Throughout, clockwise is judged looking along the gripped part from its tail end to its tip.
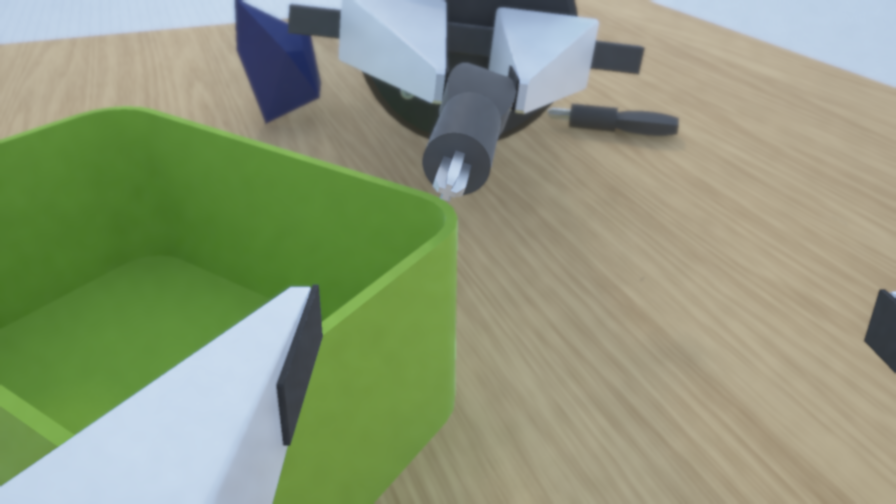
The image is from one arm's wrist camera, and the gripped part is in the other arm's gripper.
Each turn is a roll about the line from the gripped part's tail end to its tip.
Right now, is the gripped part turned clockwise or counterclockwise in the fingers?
counterclockwise
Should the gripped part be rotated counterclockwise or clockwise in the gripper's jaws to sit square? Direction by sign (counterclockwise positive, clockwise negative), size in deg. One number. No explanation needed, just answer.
-10
